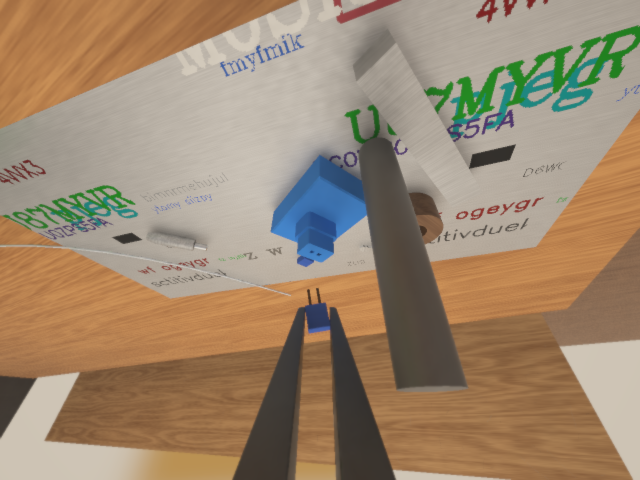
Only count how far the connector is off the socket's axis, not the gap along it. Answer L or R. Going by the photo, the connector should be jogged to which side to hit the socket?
R

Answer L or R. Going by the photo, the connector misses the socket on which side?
L

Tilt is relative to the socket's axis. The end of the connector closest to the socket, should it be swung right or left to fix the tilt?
It should be swung right.

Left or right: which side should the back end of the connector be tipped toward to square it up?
Left

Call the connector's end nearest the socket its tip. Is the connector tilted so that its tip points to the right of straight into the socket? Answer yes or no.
no

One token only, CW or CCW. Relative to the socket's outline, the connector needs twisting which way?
CW

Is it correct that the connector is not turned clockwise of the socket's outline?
Yes
